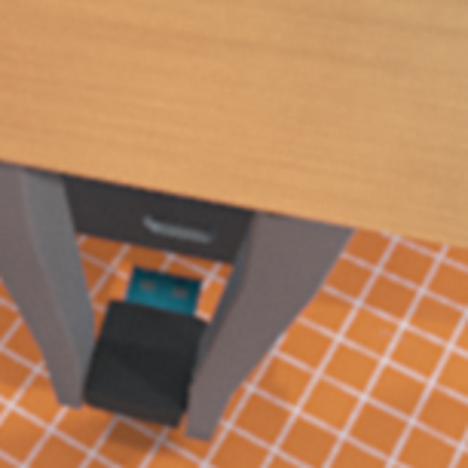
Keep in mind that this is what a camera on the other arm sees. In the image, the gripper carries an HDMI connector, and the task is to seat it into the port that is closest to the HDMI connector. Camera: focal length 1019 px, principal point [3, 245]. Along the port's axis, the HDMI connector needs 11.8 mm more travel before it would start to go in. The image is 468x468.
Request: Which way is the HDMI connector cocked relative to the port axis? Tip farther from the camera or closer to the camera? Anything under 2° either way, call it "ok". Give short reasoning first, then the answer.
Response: If it were straight, the HDMI connector would be seen about 58° from end-on
It's seen about 58° from end-on
Its back end leans 58 - 58 = 0°
Answer: ok

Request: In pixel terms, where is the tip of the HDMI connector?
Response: [168, 277]

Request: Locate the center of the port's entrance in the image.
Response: [181, 229]

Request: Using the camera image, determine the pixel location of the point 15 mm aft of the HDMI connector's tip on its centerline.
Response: [150, 343]

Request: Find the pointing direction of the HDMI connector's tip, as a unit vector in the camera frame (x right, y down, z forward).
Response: [0.30, -0.80, 0.52]

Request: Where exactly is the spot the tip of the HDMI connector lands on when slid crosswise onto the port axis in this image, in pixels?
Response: [168, 277]

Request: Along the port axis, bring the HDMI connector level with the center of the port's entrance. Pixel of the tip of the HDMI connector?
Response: [181, 229]
